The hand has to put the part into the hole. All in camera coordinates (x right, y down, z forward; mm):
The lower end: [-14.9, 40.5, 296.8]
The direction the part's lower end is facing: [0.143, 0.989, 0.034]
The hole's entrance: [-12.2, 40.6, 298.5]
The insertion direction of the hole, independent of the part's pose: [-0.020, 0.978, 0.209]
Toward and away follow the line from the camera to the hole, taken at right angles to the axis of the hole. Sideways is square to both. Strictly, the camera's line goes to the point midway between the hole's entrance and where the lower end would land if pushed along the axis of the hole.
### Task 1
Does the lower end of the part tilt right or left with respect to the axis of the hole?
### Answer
right
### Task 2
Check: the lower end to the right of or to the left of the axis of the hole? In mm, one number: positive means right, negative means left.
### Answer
-3
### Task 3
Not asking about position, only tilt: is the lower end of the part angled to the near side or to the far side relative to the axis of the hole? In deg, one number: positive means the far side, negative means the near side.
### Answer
-11
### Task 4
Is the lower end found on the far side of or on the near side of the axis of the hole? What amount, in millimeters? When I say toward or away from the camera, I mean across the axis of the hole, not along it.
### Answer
near side, 2 mm
